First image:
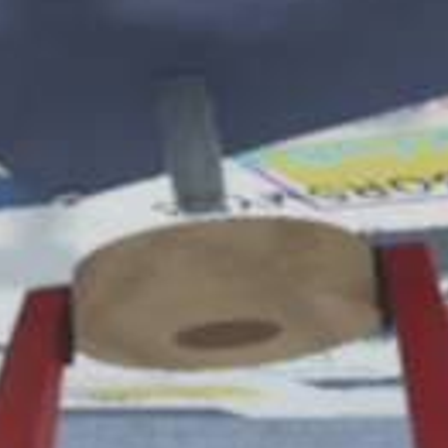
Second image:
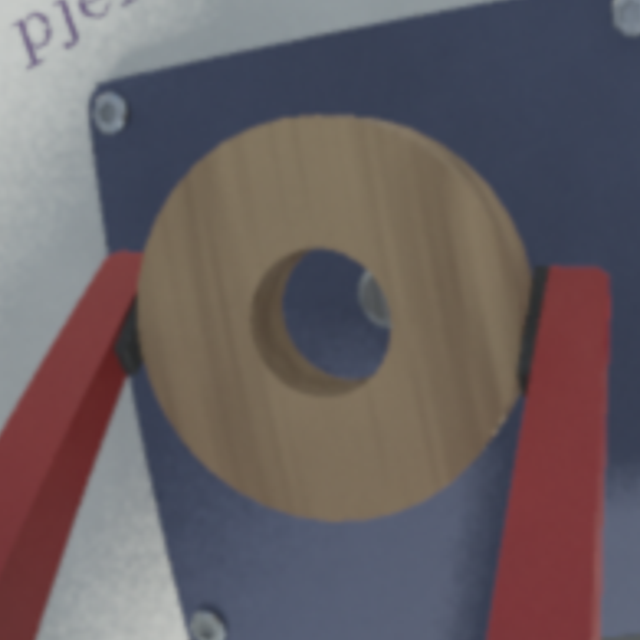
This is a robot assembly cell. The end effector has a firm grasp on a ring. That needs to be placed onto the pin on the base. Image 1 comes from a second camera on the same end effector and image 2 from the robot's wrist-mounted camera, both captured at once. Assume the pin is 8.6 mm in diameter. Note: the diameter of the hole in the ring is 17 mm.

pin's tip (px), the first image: (202, 209)
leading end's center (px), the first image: (221, 266)
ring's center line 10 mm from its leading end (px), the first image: (227, 329)
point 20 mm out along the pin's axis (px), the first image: (225, 330)
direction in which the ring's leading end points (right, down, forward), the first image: [-0.09, -0.94, 0.32]
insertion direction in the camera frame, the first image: [-0.18, -0.93, 0.33]
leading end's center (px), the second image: (347, 309)
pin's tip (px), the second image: (386, 295)
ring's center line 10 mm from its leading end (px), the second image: (322, 322)
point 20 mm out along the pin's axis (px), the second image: (325, 316)
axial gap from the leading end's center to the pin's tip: 10.1 mm
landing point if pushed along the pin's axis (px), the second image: (377, 299)
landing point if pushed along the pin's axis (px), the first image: (210, 206)
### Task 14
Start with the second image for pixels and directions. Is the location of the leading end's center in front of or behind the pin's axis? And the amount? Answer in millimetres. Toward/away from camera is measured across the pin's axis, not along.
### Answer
1.3 mm behind
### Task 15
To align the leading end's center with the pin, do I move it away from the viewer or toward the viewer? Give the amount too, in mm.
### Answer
1.3 mm toward
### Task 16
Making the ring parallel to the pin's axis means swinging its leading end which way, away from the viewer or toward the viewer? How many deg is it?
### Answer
5° toward
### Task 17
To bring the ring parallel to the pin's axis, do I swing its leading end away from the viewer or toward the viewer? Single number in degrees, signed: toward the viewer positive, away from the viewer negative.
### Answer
5
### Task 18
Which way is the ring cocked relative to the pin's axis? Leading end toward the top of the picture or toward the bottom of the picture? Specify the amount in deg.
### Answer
2° up
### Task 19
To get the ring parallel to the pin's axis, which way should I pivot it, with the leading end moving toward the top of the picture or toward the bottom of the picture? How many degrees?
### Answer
2° down
